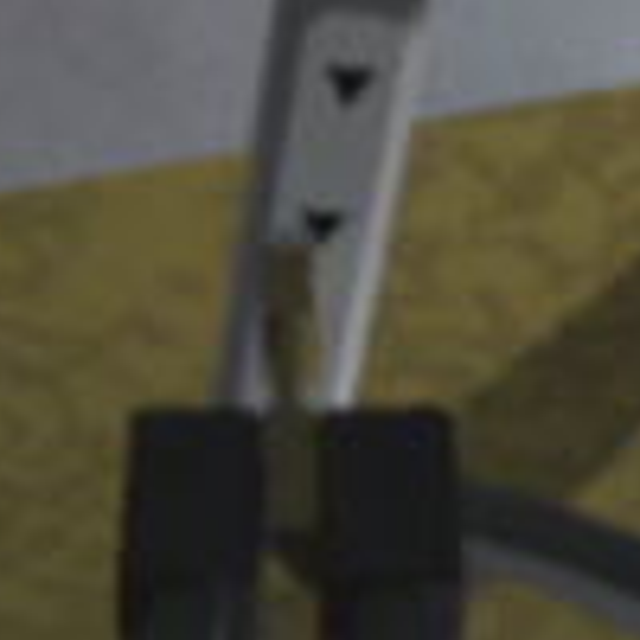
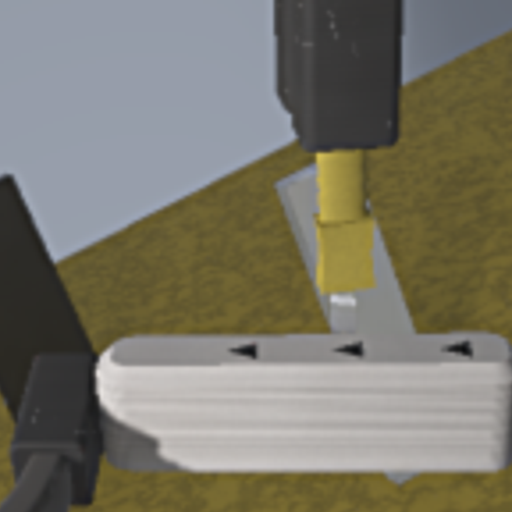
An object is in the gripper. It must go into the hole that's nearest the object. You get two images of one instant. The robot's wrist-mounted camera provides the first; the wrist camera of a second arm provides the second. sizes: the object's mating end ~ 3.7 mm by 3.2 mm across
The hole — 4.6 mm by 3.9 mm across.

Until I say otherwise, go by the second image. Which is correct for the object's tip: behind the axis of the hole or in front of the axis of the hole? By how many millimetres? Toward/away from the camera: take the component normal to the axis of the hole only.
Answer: behind, 3 mm
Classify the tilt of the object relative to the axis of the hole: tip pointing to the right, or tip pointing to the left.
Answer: right
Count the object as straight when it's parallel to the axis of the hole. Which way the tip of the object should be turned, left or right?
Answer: It should be turned to the left.
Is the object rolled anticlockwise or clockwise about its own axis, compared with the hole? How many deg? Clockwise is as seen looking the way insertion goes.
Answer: Can't tell exactly from this view: probably between 4 degrees anticlockwise and 42 degrees anticlockwise. A closer look or another angle would help.
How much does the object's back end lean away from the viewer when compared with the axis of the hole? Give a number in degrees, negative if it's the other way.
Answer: -1
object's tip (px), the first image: (286, 235)
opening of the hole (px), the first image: (322, 224)
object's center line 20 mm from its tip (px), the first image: (288, 368)
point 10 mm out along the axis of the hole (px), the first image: (323, 284)
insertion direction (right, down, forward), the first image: [0.09, -0.65, 0.75]
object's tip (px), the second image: (346, 330)
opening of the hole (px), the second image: (352, 349)
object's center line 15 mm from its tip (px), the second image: (344, 232)
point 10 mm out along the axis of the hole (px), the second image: (353, 284)
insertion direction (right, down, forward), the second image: [0.06, 0.86, 0.51]
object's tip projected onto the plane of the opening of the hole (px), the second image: (346, 338)
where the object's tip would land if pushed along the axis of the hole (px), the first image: (286, 227)
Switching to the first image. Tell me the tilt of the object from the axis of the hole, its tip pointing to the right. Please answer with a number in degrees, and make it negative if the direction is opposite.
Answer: -1
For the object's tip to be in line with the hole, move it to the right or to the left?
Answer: right
